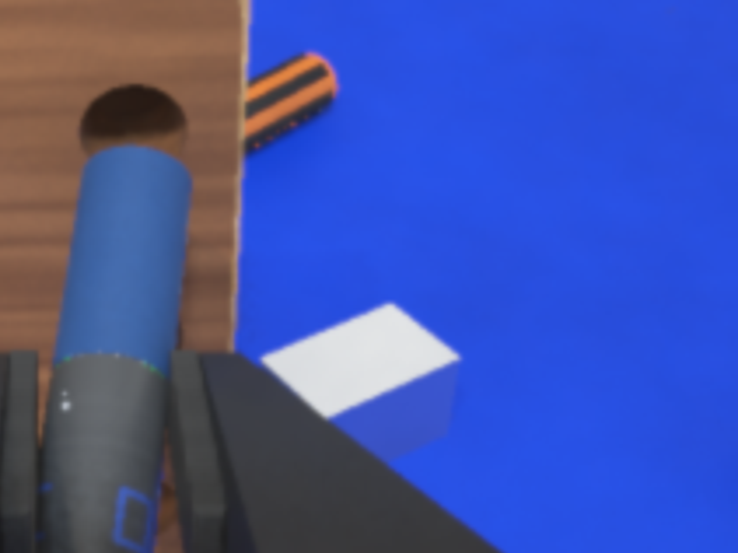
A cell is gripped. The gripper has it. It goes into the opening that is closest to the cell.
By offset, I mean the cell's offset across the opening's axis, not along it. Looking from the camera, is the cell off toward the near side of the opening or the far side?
Near side
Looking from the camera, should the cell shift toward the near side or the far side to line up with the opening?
Far side
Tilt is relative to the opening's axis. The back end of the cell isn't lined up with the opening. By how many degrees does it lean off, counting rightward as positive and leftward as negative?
-9°
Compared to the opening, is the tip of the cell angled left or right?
Right.
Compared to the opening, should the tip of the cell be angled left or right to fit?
Left.
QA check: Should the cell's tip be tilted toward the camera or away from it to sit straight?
The tip should be tilted 20° away from the camera.
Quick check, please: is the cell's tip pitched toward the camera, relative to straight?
Yes
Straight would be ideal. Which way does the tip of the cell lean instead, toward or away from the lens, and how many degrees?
Toward the lens, 20°
